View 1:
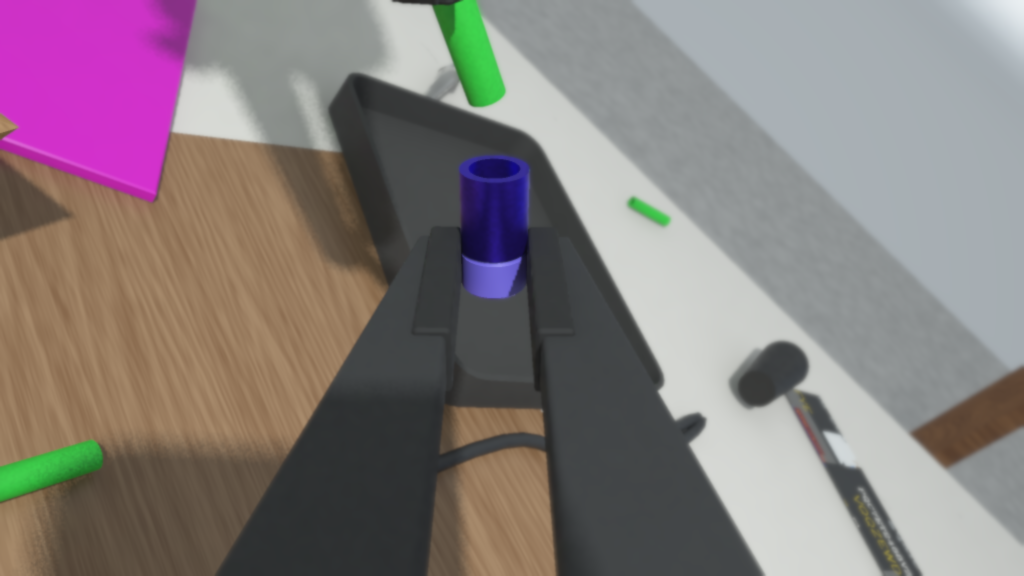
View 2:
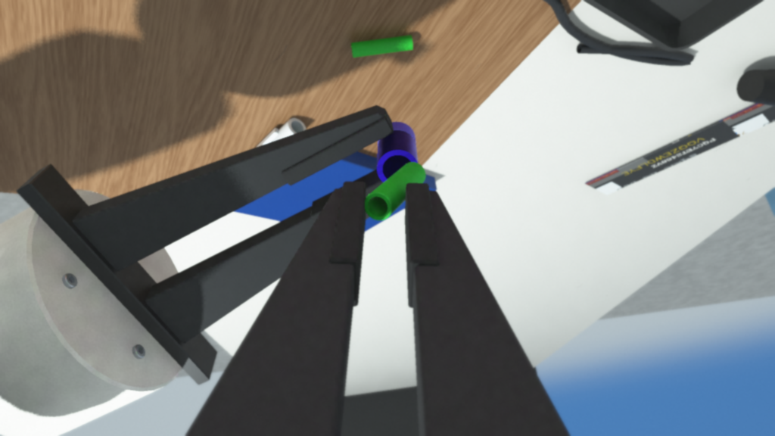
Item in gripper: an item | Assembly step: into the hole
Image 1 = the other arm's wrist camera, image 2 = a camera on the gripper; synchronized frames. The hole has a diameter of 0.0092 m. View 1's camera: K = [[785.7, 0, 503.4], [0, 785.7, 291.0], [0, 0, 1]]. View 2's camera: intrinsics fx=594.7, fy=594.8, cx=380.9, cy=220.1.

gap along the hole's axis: 11.3 mm
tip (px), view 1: (486, 95)
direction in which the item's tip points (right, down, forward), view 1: [0.29, 0.69, 0.67]
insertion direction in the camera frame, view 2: [0.01, -0.50, 0.86]
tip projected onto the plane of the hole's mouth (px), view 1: (487, 156)
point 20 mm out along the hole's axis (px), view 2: (398, 200)
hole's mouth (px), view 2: (397, 169)
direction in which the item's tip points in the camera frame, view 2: [0.33, -0.33, 0.89]
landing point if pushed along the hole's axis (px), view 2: (412, 157)
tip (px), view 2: (413, 174)

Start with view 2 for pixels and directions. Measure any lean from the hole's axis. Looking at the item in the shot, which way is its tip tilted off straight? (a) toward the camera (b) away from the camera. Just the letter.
b

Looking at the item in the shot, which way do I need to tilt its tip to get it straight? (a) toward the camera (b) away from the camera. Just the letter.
a

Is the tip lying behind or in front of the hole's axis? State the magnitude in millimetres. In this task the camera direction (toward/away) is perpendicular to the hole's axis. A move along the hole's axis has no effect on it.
in front, 3.4 mm

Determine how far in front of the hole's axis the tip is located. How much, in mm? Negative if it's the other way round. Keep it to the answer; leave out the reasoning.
3.4
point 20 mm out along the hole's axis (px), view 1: (494, 53)
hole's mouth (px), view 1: (494, 168)
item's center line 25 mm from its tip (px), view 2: (384, 200)
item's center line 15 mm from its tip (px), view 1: (458, 17)

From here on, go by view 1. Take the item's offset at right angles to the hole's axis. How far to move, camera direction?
5.5 mm toward the camera.

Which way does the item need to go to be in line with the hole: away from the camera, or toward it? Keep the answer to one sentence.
It needs to go toward the camera.
